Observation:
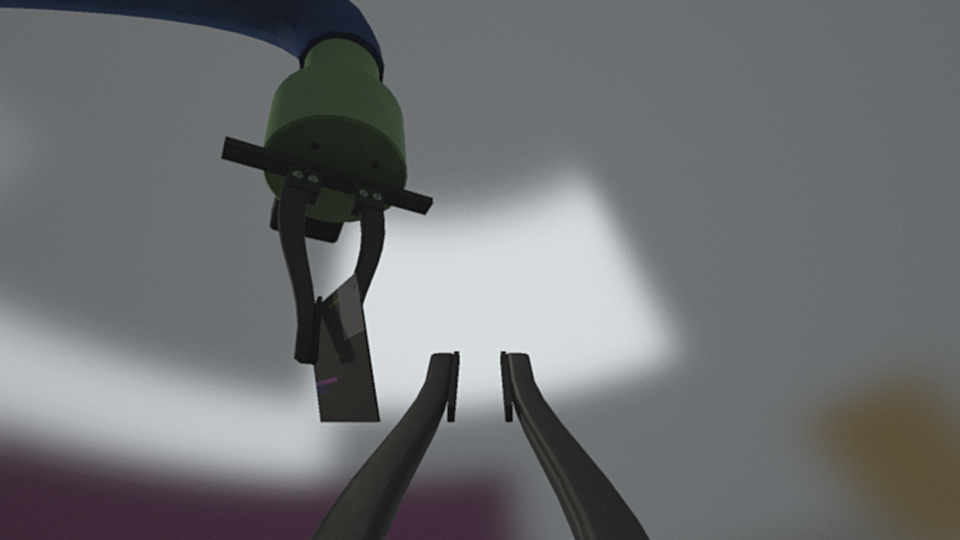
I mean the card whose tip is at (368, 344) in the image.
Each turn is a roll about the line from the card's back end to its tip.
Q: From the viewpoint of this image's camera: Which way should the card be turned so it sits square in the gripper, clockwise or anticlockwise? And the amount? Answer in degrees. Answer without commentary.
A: Clockwise, 16°

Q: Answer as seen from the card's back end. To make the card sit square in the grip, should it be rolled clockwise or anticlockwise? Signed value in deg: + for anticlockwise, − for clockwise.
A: 16

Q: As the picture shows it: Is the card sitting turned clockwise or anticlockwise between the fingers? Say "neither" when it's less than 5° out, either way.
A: Anticlockwise

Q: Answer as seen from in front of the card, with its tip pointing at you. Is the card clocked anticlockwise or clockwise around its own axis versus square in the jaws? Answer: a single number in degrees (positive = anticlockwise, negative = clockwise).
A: 16
